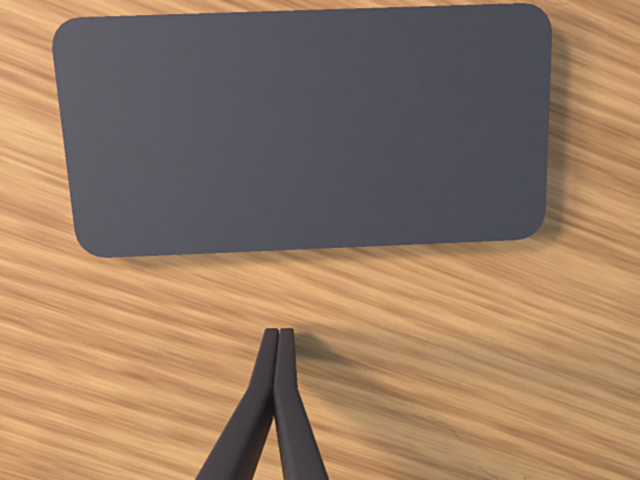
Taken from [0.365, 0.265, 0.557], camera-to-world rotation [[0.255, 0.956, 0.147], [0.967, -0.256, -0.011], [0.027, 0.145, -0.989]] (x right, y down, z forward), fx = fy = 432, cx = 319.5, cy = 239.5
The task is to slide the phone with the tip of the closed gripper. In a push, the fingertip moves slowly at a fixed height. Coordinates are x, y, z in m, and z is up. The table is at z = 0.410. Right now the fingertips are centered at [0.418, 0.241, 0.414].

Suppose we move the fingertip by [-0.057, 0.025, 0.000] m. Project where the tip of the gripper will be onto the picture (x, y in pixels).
[307, 163]

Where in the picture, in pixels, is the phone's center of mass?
[309, 135]

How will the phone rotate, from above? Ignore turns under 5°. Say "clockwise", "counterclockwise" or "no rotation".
no rotation

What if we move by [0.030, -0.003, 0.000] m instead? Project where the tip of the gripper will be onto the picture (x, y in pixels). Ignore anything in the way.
[295, 423]

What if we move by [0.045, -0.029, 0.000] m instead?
[236, 479]
